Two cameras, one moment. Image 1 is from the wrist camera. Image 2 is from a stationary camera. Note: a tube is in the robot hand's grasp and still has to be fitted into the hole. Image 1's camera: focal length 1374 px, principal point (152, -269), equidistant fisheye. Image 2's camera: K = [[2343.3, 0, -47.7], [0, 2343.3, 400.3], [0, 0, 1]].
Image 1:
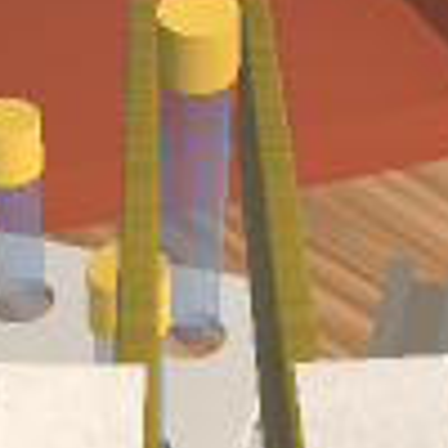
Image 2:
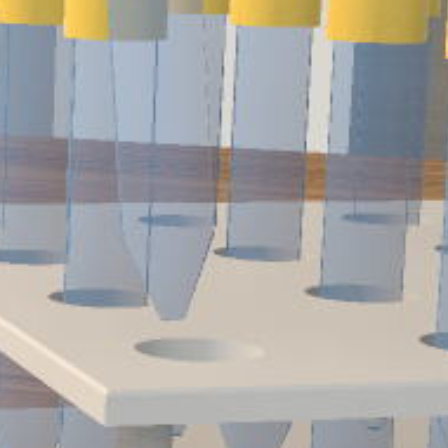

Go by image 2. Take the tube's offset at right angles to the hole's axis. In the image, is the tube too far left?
Yes

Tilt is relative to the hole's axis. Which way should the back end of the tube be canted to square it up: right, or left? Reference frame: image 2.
It should be canted right.

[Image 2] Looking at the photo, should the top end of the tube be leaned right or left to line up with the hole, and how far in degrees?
Right, 6°

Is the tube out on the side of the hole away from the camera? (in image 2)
Yes

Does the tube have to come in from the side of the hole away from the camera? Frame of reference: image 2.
Yes

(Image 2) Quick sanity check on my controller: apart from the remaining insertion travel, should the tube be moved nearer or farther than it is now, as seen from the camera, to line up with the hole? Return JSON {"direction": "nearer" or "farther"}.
{"direction": "nearer"}

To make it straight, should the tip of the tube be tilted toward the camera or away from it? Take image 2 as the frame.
The tip should be tilted 6° away from the camera.

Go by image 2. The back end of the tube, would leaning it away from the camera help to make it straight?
No

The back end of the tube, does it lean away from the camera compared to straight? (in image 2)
Yes
